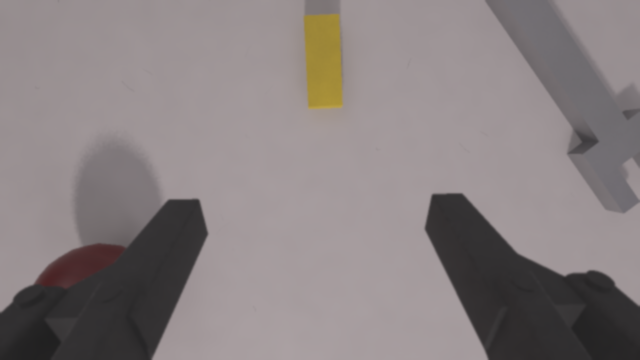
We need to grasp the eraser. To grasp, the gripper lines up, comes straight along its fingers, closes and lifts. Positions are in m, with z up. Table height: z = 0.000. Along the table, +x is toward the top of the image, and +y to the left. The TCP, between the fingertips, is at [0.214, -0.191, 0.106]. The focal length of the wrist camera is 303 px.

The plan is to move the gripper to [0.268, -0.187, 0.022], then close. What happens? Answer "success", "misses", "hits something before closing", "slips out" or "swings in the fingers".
misses
